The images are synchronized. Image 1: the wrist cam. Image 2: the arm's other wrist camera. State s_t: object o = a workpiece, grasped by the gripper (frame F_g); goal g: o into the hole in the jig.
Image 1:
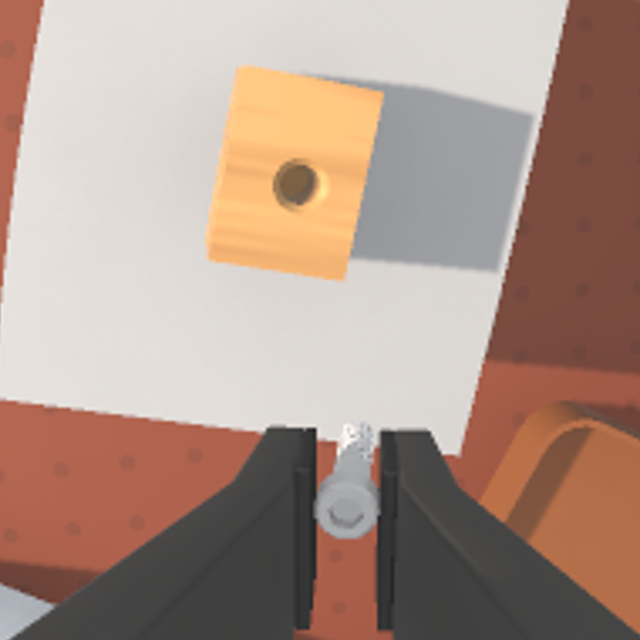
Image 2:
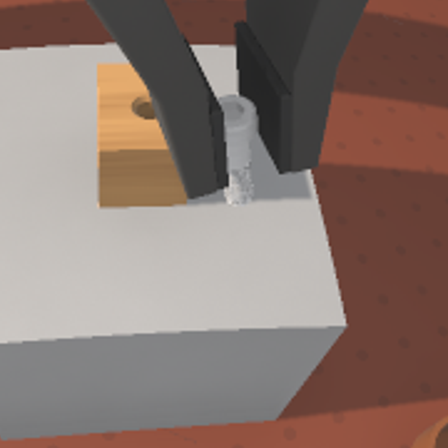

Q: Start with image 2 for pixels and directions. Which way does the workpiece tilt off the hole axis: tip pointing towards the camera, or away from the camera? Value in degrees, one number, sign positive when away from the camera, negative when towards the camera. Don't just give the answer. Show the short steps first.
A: If it were straight, the workpiece would be seen about 40° from end-on
It's seen about 34° from end-on
Its back end leans 40 - 34 = 6° towards the camera, so its tip points away from the camera
Answer: 6

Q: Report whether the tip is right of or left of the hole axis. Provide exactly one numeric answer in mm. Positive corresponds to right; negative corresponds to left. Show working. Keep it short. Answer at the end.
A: Tip at (239, 196), hole at (149, 107)
Gap along the axis ≈ 11.2 mm
Pushed straight in, it lands at (230, 225)
Its miss has a component of 100.5 px right
Scale that way ≈ 4.09 px/mm
Offset = 100.5 / 4.09 = 24.6 mm
Answer: 24.6

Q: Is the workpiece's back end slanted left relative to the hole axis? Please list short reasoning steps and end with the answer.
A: Tip at (239, 196)
20 mm back along its center line: (233, 140)
If it were straight, that would be at (258, 134)
The difference has a component of 23.4 px left
At about 5.24 px/mm, that's 23.4 / 5.24 = 4.5 mm
Its back end leans asin(4.5 / 20) = 13° that way, so its tip points right
Answer: yes

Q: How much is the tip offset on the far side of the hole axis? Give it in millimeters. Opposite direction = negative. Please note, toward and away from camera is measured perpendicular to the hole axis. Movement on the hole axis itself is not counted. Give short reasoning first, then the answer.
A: Tip at (239, 196), hole at (149, 107)
Gap along the axis ≈ 11.2 mm
Pushed straight in, it lands at (230, 225)
Its miss has a component of 103.9 px towards the camera
Scale that way ≈ 2.97 px/mm
Offset = 103.9 / 2.97 = 35.0 mm
Answer: -35.0
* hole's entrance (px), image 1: (300, 185)
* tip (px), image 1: (357, 435)
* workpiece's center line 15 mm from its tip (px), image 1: (352, 472)
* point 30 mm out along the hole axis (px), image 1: (328, 208)
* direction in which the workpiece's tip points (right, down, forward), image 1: [0.04, -0.36, 0.93]
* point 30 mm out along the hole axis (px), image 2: (159, 17)
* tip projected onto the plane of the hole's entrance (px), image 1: (346, 412)

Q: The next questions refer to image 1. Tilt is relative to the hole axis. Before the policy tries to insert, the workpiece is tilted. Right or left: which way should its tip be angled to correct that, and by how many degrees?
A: Left, 14 degrees

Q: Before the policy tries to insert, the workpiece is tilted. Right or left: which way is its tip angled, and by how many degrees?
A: Right, 14 degrees
